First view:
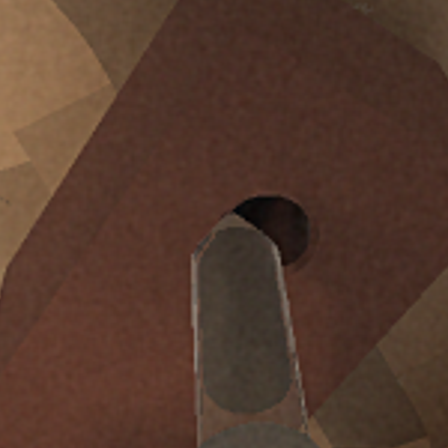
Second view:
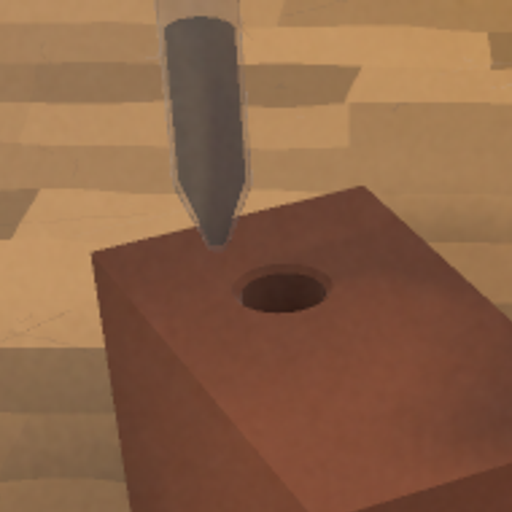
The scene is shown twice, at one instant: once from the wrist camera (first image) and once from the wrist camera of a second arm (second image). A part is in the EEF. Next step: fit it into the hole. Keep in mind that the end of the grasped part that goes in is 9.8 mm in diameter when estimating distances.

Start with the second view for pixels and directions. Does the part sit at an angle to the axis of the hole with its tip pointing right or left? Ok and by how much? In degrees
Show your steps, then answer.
Tip at (217, 247)
20 mm back along its center line: (205, 96)
If it were straight, that would be at (201, 96)
The difference has a component of 4.1 px right
At about 8.36 px/mm, that's 4.1 / 8.36 = 0.5 mm
Its back end leans asin(0.5 / 20) = 1° that way, so its tip points left
So: 1° left

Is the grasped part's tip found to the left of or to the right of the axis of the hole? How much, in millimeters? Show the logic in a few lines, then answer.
Tip at (217, 247), hole at (282, 287)
Gap along the axis ≈ 6.4 mm
Pushed straight in, it lands at (222, 293)
Its miss has a component of 59.8 px left
Scale that way ≈ 7.78 px/mm
Offset = 59.8 / 7.78 = 7.7 mm
So: 7.7 mm left

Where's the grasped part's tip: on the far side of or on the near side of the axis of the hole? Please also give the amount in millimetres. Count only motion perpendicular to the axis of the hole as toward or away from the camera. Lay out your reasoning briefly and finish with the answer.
The second view: tip at (217, 247), hole at (282, 287)
The first view: tip at (231, 222), hole at (267, 237)
Let g be the gap along the axis, d the offset away from the second view's camera, and s the offset to the right in the second view
s ≈ -7.7 mm
In the second view it looks 5.5 mm out along the axis: 0.88 g + 0.48 d + 0.01 s = 5.5
In the first view it looks -3.9 mm across the axis (right is positive): 0.88 d + 0.47 s = -3.9
Solving: g = 6.5 mm, d = -0.3 mm
So: 0.3 mm to the near side

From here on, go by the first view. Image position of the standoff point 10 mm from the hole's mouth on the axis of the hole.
(273, 282)

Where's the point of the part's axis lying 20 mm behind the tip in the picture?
(242, 327)

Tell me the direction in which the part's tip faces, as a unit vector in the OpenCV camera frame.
[-0.02, -0.54, 0.84]

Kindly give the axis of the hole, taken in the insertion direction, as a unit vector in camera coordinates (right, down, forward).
[-0.01, -0.53, 0.85]

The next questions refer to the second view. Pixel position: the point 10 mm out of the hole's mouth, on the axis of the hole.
(276, 217)

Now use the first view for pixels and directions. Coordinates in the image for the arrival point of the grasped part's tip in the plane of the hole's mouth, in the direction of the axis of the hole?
(229, 195)

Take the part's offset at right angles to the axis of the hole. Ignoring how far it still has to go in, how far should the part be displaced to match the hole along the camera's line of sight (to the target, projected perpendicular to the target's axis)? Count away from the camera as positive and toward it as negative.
+6.5 mm

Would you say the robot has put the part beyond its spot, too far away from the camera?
No
